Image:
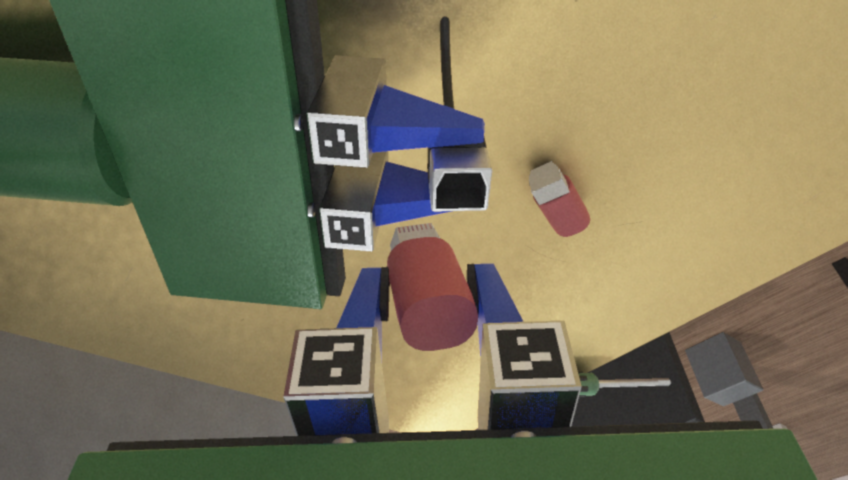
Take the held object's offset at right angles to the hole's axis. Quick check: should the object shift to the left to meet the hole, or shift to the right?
It should shift to the right.

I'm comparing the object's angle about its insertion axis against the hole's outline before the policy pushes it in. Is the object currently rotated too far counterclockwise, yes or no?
Yes.

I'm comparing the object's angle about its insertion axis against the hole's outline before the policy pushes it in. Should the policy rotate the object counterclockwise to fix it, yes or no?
No.

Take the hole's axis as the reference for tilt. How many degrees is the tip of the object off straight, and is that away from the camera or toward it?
14°, away from the camera

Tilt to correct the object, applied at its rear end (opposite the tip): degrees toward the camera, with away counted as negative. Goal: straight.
-14°

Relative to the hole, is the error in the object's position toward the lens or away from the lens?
Away from the lens

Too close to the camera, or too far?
Too far.

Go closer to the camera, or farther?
Closer.

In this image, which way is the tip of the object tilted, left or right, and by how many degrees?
Left, 8 degrees

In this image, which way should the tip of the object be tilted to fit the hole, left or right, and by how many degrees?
Right, 8 degrees
